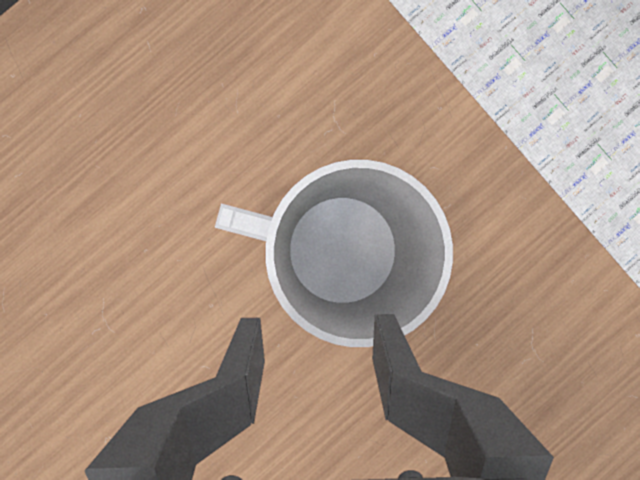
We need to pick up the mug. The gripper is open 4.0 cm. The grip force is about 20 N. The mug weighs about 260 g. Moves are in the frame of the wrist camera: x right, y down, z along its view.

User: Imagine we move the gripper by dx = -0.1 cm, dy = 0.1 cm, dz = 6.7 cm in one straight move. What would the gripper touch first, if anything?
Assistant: The mug

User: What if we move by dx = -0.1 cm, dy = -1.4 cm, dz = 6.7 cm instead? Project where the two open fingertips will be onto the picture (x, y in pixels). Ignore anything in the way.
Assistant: [280, 280] and [352, 279]

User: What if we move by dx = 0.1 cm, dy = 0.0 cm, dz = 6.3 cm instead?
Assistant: [284, 306] and [357, 304]

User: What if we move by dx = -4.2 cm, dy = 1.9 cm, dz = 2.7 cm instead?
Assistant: [176, 365] and [267, 362]
